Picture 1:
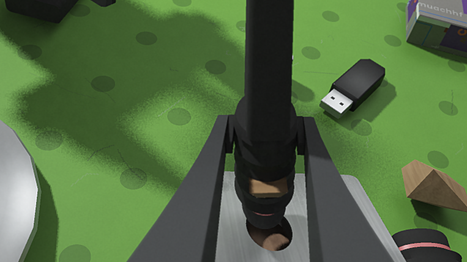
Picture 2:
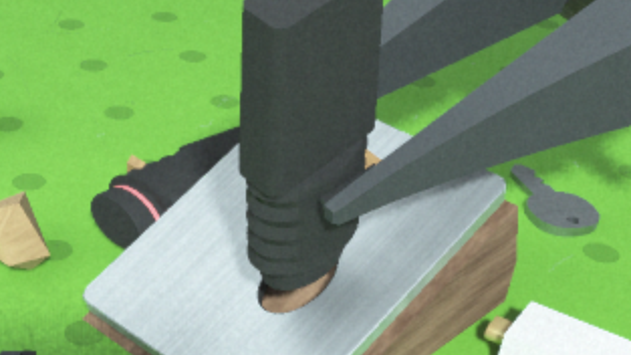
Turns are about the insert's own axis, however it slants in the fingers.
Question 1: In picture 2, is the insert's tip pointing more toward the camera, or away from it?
Away
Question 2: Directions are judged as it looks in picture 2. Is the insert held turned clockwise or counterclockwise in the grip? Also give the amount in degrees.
4° counterclockwise
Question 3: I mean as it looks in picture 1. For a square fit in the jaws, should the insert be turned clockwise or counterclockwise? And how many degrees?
4° clockwise
